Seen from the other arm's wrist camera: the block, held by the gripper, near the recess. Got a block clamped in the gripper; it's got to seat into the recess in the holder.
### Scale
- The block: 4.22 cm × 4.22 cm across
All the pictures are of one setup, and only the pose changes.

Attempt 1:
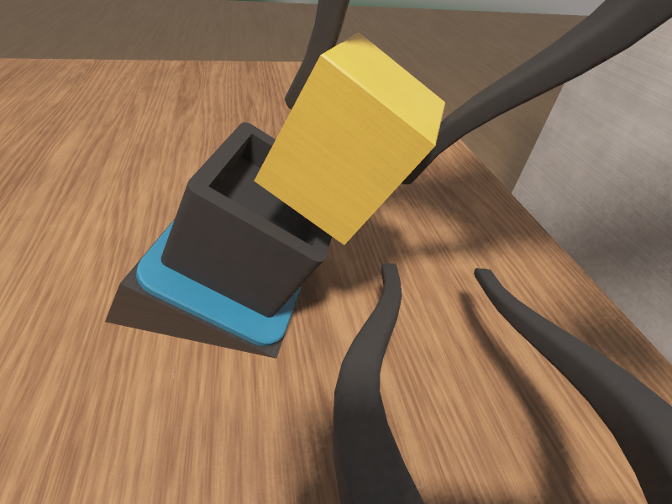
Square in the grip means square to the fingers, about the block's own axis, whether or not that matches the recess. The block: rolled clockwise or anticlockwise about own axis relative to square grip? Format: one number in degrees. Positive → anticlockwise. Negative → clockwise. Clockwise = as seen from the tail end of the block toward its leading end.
-7
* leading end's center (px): x=317, y=188
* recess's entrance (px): x=280, y=185
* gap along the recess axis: 10 mm

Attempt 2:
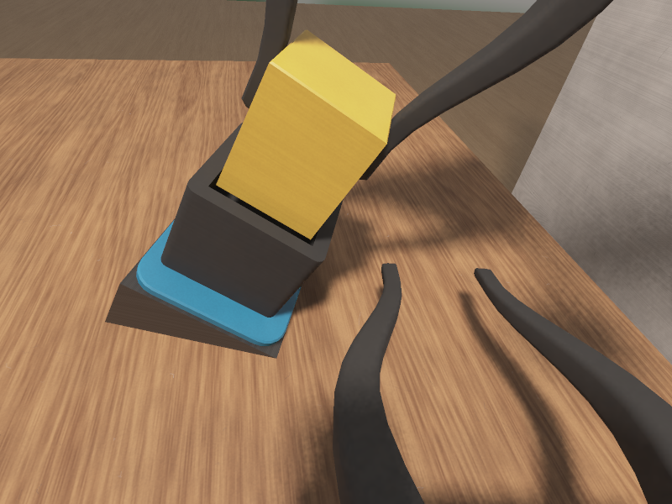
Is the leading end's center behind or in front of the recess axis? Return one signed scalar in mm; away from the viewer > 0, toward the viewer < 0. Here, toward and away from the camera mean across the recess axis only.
0
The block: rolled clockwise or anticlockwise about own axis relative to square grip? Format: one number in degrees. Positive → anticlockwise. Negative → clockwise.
0
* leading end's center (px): x=280, y=185
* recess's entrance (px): x=280, y=185
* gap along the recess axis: 0 mm

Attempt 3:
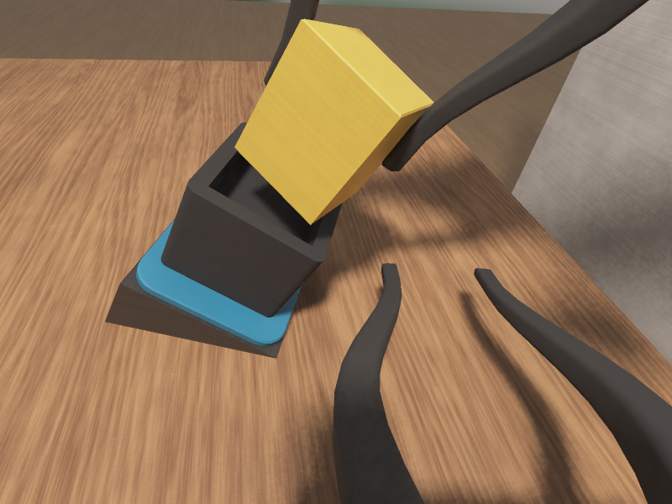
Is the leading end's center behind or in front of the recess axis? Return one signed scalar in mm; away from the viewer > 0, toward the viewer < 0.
+3
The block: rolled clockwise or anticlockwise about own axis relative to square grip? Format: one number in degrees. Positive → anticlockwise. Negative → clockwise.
-21
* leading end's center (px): x=300, y=173
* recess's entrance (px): x=280, y=185
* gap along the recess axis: 9 mm

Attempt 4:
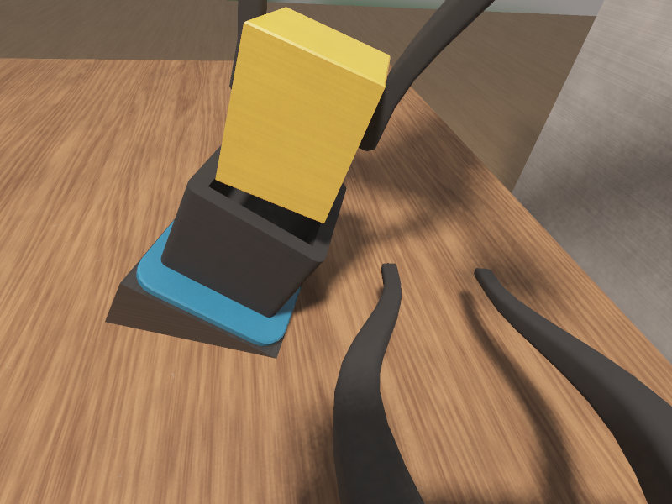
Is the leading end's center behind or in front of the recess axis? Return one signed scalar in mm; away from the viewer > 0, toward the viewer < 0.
-5
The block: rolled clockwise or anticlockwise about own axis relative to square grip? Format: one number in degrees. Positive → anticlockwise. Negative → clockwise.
0
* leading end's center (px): x=285, y=176
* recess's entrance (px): x=280, y=185
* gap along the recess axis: 9 mm

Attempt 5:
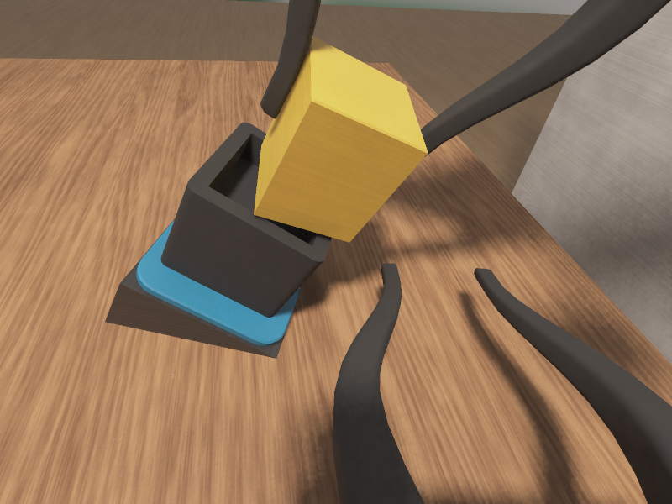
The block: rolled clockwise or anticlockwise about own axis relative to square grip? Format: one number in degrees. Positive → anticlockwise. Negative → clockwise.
+17
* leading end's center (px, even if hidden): x=303, y=193
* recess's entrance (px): x=280, y=185
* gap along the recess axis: 3 mm

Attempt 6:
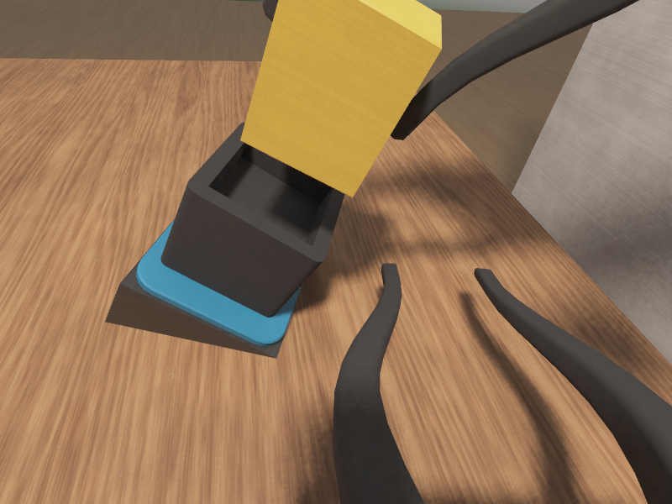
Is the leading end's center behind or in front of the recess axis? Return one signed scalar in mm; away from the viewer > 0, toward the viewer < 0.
-3
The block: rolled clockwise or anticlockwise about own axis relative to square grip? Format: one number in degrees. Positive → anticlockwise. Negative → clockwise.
+8
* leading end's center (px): x=313, y=143
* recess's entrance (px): x=280, y=185
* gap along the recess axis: 28 mm
